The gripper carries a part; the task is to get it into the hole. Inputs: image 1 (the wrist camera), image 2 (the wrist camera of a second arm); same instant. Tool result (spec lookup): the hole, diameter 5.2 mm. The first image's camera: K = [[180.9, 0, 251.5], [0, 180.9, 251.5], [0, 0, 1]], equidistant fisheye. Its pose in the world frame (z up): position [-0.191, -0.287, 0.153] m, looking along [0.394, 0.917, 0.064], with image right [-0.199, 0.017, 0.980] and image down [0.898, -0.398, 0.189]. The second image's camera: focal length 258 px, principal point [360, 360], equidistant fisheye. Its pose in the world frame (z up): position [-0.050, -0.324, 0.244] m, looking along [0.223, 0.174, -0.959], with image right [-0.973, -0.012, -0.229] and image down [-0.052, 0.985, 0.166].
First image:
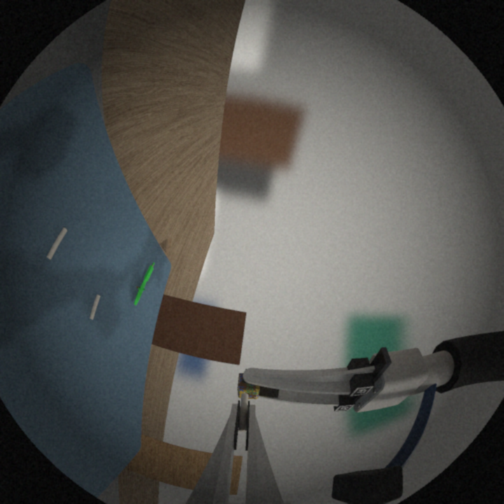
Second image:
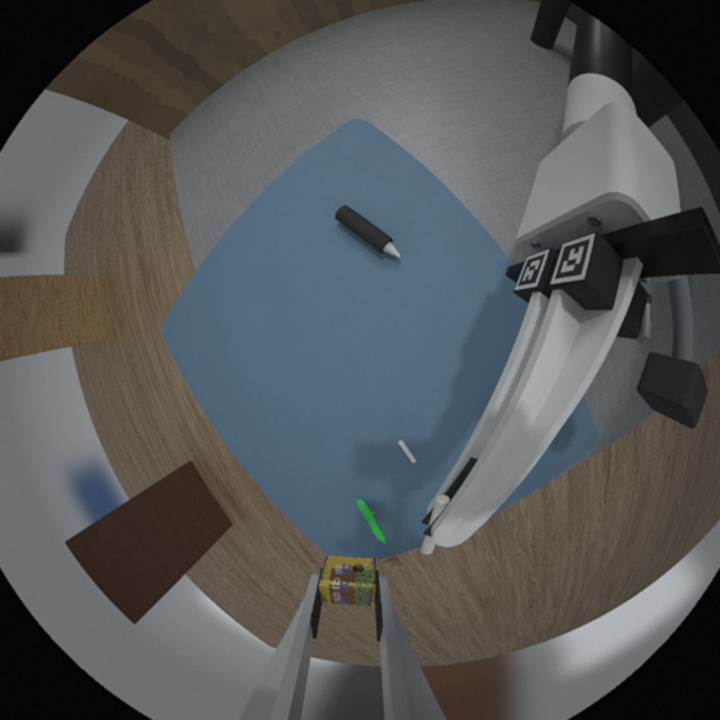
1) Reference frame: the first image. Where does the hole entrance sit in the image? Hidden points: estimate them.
[246, 394]
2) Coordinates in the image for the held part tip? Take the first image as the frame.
[244, 394]
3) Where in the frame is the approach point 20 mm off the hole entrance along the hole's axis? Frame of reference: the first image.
[245, 414]
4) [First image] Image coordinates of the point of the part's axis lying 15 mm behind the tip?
[243, 412]
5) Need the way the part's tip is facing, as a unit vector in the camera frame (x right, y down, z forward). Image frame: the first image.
[0.03, -0.35, 0.94]
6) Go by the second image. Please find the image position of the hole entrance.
[358, 568]
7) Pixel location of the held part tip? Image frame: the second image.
[426, 550]
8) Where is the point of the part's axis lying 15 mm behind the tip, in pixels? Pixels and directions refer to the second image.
[434, 526]
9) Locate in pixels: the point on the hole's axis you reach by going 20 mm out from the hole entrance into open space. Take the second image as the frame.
[359, 539]
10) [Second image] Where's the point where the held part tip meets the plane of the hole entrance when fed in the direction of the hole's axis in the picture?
[422, 565]
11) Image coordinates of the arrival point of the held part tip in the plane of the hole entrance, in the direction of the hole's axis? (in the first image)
[245, 381]
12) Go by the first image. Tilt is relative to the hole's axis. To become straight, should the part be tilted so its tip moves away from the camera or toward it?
It should be tilted so its tip moves toward the camera.
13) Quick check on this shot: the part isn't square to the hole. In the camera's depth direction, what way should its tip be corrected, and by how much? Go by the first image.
Toward the camera, 2.6°
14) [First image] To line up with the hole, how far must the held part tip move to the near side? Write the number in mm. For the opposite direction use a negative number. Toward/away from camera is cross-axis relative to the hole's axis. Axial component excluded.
-27.0
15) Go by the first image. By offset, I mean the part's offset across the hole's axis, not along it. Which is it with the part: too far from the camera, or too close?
Too close to the camera, 27.0 mm.
